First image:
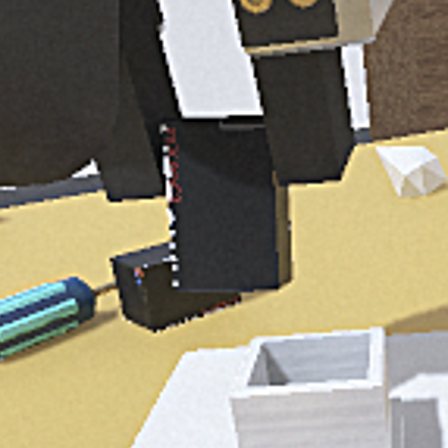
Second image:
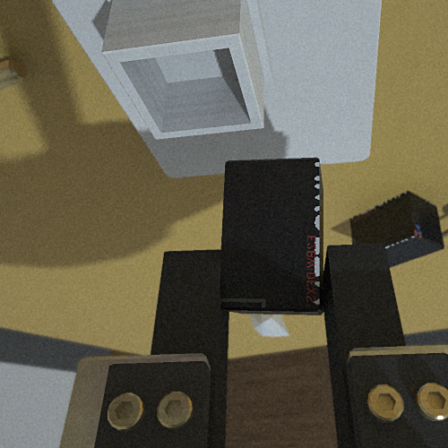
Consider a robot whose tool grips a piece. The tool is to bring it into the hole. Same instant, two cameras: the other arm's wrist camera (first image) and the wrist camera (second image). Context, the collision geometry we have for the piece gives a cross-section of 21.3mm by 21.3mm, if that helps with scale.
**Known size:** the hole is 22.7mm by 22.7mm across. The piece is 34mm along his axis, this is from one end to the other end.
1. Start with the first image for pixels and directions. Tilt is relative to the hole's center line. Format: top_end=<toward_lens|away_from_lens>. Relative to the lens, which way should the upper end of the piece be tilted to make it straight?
top_end=toward_lens
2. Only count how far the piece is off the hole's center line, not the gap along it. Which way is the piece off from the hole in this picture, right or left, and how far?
Left, 12.7 mm
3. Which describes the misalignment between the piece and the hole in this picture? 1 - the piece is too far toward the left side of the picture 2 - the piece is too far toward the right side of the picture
1
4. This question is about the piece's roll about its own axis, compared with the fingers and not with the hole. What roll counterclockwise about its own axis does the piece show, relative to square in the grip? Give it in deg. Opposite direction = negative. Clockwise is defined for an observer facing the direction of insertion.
8
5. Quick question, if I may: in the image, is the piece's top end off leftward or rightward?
It is off 6° rightward.
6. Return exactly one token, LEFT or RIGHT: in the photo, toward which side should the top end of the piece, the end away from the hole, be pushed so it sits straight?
LEFT
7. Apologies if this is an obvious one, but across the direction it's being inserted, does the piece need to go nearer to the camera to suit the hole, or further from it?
nearer
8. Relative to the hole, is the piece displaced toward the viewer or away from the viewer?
Away from the viewer
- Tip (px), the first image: [236, 287]
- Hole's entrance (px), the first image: [311, 358]
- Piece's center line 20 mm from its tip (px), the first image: [231, 190]
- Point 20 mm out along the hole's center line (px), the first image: [298, 260]
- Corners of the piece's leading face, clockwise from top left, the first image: [178, 293], [200, 283], [290, 282], [277, 291]
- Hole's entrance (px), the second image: [191, 95]
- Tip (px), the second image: [278, 174]
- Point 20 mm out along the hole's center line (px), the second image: [183, 171]
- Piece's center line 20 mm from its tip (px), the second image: [276, 254]
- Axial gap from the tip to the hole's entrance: 9.4 mm
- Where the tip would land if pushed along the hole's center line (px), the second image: [277, 143]
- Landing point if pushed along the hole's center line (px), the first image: [244, 328]
